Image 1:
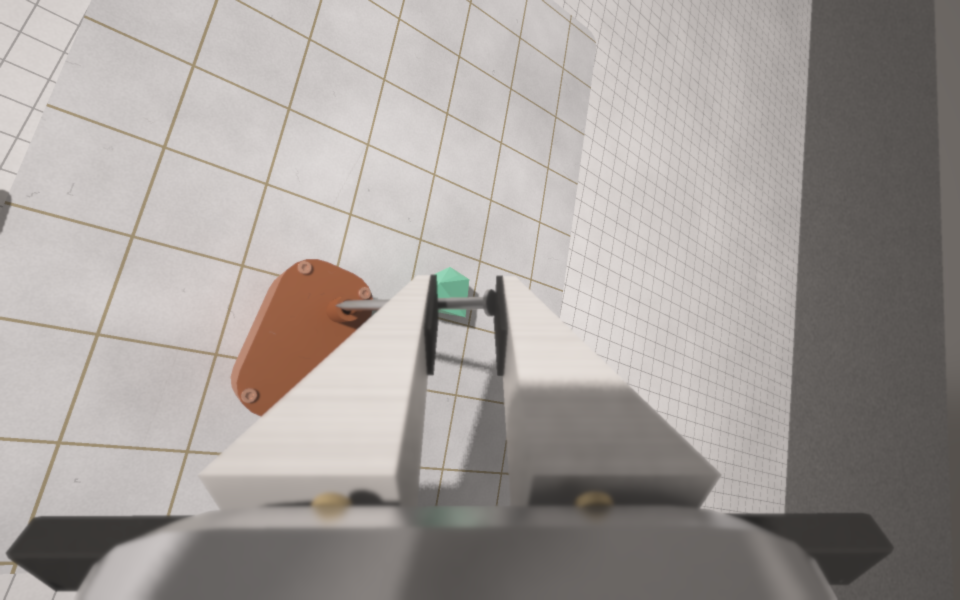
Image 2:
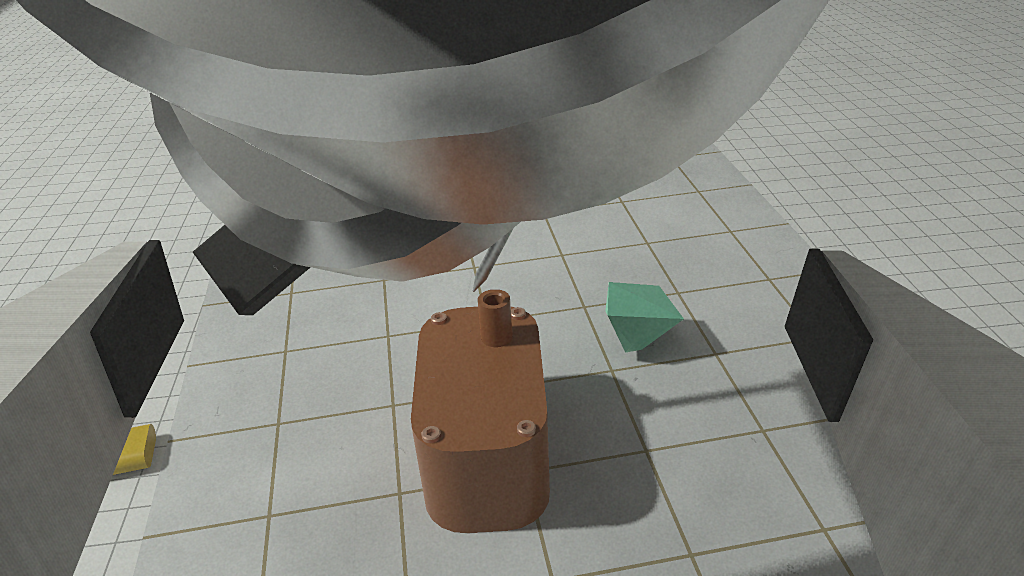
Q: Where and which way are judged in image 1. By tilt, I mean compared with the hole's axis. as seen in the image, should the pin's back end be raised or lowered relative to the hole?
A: it should be raised.

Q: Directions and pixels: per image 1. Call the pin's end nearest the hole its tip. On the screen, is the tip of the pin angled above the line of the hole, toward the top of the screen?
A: Yes

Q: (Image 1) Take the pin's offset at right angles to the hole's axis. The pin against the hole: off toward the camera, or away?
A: toward the camera

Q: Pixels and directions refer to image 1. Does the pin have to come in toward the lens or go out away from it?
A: out

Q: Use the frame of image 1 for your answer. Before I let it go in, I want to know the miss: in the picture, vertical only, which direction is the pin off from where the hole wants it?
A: Up

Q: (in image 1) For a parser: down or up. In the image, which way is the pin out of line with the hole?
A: up

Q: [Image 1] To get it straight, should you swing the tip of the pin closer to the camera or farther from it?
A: farther

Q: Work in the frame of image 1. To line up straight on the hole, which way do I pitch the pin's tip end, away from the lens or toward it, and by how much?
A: Away from the lens, 29°

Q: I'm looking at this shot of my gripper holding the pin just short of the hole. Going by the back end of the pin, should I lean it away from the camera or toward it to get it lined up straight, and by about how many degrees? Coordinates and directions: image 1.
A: Toward the camera, 29°
